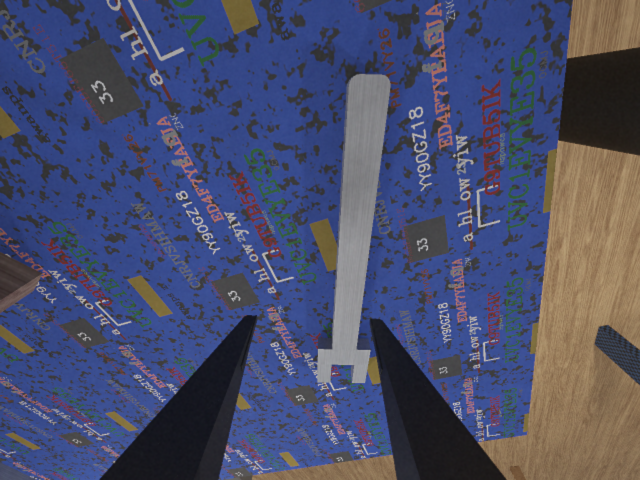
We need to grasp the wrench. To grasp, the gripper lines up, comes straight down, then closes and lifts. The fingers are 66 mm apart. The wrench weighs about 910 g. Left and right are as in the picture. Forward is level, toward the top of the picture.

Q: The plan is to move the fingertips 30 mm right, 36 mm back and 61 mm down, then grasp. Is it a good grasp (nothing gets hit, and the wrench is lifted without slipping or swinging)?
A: No.

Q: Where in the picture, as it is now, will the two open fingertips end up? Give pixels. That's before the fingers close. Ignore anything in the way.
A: (311, 294) and (388, 296)

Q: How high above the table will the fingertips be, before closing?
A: 19 mm

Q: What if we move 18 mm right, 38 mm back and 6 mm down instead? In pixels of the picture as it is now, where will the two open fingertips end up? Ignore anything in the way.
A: (292, 351) and (389, 353)

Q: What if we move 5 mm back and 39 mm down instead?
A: (269, 282) and (360, 284)

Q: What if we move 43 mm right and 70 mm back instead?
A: (328, 388) and (419, 391)

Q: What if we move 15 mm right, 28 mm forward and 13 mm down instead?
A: (282, 264) and (396, 268)

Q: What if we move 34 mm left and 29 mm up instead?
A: (174, 361) and (309, 365)

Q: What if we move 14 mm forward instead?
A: (254, 299) and (371, 303)
